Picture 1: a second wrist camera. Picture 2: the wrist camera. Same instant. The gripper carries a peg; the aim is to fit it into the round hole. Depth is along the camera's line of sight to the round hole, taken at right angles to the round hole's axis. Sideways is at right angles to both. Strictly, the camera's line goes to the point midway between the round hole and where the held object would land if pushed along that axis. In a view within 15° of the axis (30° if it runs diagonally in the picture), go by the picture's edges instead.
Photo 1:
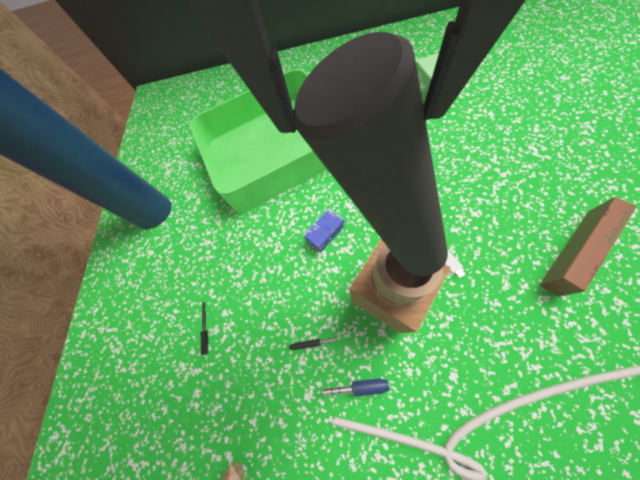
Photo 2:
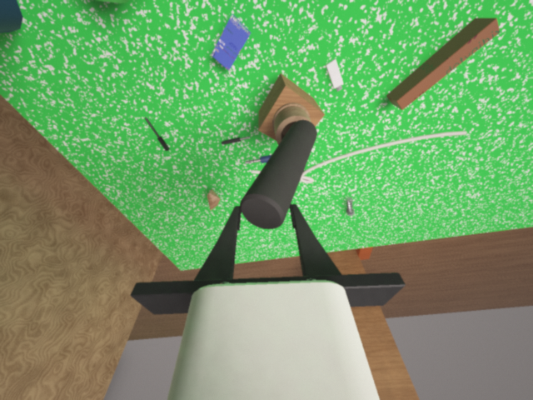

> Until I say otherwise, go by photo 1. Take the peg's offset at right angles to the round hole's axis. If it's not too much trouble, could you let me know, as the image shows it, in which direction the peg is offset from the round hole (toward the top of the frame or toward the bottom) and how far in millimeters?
Toward the top of the frame, 5.1 mm
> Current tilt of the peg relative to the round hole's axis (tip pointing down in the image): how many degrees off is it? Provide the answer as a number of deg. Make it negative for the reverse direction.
1
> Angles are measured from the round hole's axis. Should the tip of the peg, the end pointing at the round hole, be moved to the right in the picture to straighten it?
No
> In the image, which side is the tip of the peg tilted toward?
Right
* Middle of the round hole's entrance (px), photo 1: (409, 264)
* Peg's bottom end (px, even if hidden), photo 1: (422, 254)
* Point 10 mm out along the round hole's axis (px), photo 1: (412, 260)
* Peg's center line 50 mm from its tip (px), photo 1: (408, 223)
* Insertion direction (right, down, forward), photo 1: [0.14, 0.39, 0.91]
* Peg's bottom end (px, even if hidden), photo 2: (303, 133)
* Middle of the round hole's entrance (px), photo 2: (294, 135)
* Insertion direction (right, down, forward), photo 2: [-0.03, -0.68, 0.73]
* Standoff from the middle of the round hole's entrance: 6.7 mm
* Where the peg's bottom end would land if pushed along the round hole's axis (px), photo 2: (302, 130)
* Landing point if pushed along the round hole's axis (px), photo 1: (419, 257)
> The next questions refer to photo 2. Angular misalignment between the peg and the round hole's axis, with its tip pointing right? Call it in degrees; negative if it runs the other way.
19
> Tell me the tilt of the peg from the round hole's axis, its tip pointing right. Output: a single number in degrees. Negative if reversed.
19
